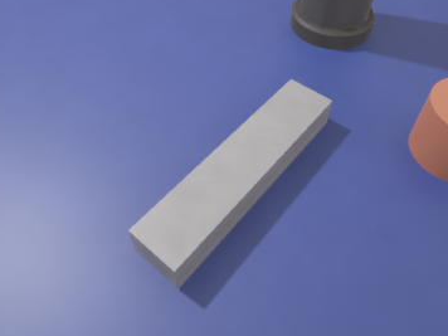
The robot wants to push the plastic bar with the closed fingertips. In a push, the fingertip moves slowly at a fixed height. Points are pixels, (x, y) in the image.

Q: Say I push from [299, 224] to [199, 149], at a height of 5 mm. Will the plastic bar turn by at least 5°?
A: Yes.
